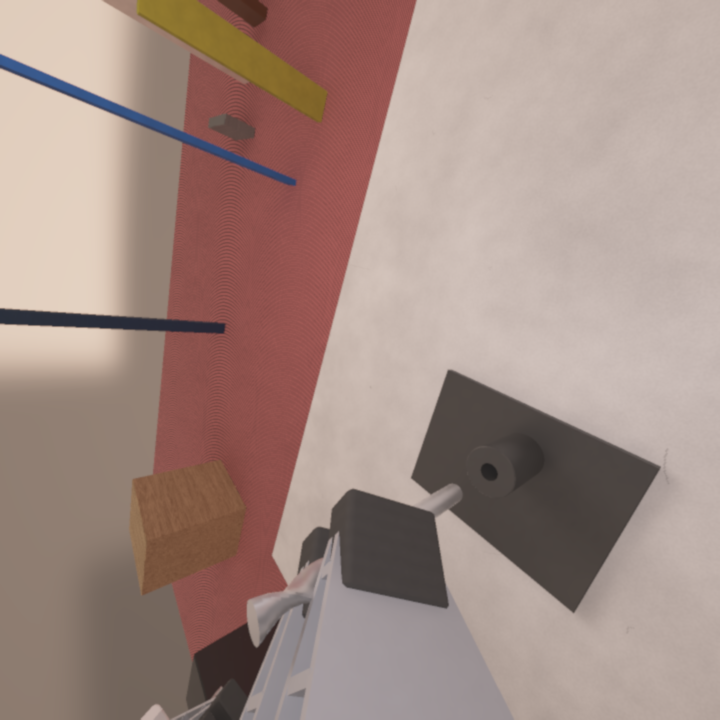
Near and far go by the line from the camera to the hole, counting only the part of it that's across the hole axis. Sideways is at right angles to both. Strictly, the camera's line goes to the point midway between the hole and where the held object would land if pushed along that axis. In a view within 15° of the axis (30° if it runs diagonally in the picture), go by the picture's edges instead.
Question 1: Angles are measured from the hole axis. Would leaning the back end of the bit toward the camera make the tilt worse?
Yes

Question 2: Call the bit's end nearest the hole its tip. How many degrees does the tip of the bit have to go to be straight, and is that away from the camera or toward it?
11.1°, toward the camera
